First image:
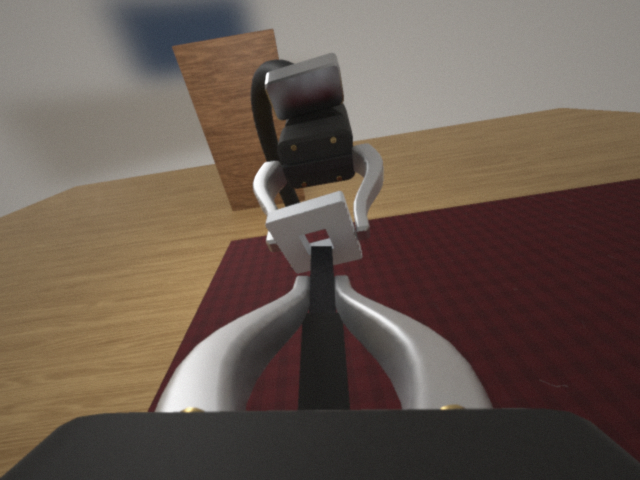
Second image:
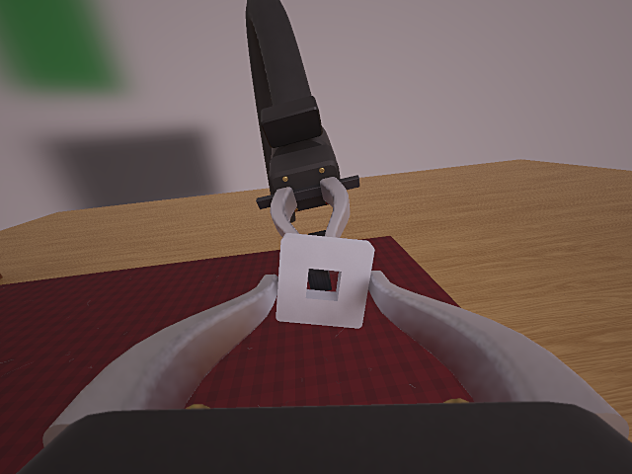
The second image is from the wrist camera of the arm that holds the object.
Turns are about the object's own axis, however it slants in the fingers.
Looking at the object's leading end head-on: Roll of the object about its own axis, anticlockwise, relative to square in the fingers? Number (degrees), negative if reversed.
8
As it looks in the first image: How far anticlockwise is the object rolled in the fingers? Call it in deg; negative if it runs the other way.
8
